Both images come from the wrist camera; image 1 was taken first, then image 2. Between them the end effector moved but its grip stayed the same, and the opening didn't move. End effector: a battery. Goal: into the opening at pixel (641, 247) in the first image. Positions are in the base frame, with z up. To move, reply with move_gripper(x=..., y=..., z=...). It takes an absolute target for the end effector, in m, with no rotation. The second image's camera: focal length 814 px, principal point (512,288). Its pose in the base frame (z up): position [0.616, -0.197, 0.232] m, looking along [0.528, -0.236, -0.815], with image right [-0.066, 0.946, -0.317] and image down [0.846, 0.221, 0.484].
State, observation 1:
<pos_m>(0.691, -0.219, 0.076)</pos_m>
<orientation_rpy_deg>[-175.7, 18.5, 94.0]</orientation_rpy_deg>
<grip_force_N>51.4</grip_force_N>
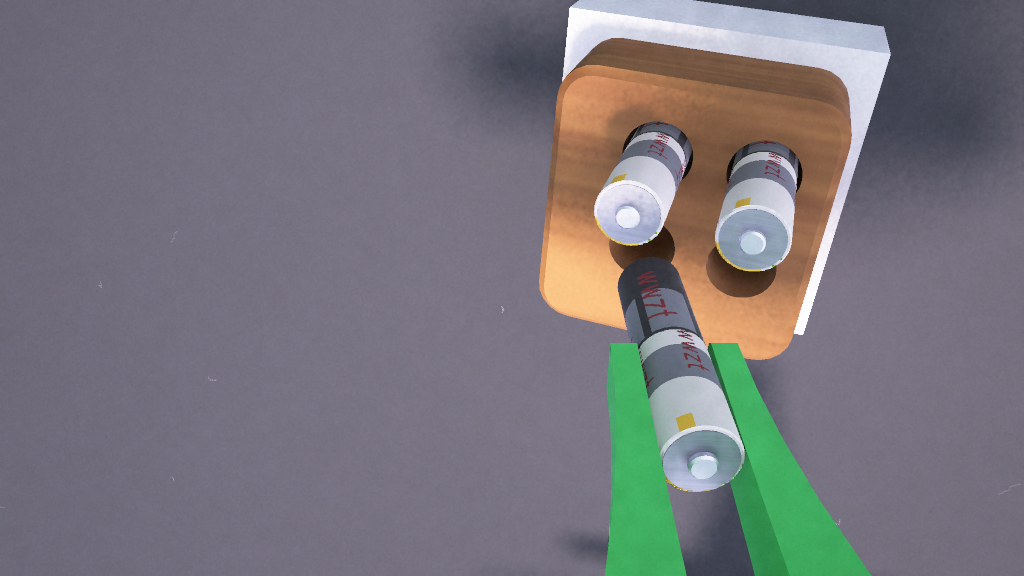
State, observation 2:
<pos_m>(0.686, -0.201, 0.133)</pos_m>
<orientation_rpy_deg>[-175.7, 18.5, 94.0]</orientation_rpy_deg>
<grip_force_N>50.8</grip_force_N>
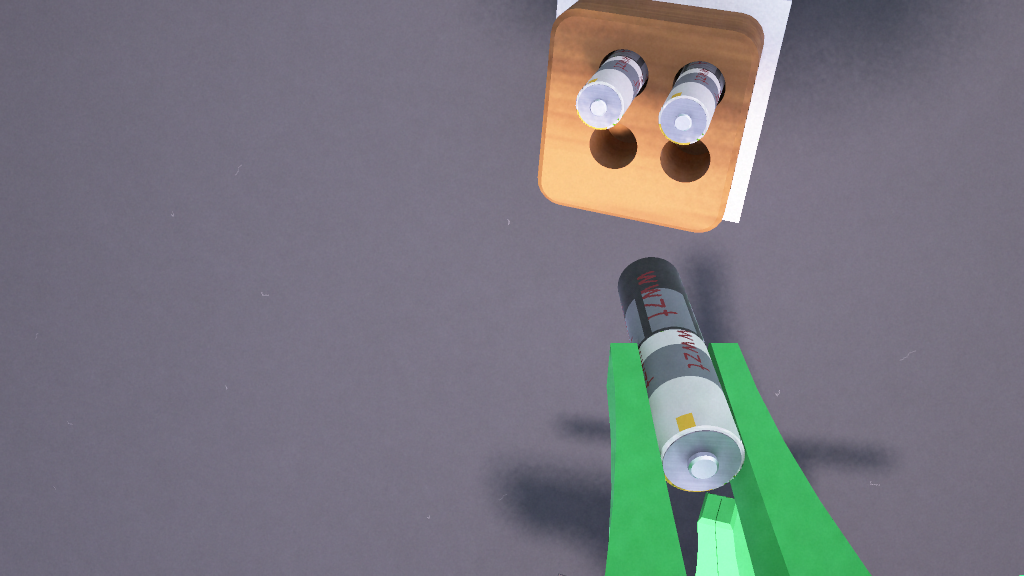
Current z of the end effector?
0.133 m

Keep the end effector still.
move_gripper(x=0.686, y=-0.201, z=0.133)

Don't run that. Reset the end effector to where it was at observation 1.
move_gripper(x=0.691, y=-0.219, z=0.076)
